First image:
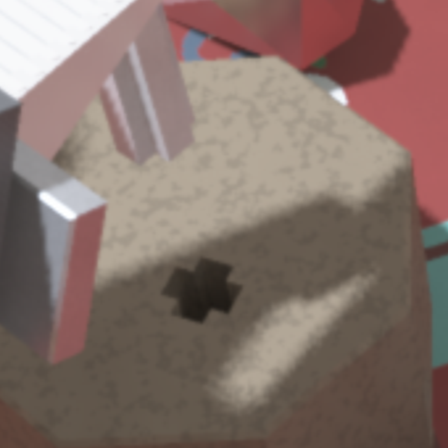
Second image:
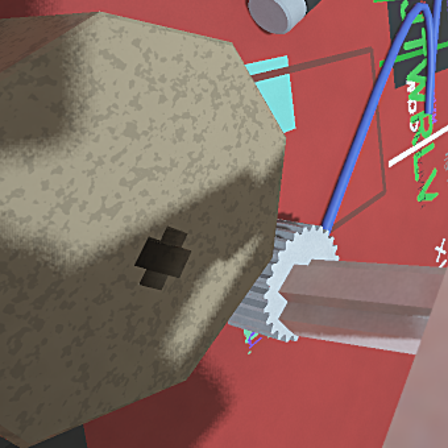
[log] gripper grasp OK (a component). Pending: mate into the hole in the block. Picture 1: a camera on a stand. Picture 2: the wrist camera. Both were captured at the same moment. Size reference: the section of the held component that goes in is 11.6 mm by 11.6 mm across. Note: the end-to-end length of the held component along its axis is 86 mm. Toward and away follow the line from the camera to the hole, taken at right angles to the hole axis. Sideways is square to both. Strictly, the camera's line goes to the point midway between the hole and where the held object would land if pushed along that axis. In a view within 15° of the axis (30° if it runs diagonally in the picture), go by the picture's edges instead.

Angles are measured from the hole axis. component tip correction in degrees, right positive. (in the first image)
-2
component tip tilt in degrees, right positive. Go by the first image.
2
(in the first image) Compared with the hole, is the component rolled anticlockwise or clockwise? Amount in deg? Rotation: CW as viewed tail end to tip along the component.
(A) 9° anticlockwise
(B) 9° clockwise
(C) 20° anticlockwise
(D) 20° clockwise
D
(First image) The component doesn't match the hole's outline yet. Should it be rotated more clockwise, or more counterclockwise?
It should be rotated more counterclockwise.
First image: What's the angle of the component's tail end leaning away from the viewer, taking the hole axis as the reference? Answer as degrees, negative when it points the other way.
+8
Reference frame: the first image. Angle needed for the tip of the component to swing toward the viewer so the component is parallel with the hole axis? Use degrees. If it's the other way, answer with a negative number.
-8
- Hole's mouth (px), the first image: [202, 290]
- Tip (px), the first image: [156, 136]
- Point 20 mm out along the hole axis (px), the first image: [183, 215]
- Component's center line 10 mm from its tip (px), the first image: [141, 88]
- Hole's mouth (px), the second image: [164, 257]
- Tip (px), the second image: [303, 296]
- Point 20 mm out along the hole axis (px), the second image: [230, 273]
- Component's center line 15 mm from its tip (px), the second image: [368, 303]
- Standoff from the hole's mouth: 40.0 mm
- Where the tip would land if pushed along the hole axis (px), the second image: [159, 260]
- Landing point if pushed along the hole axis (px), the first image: [195, 292]
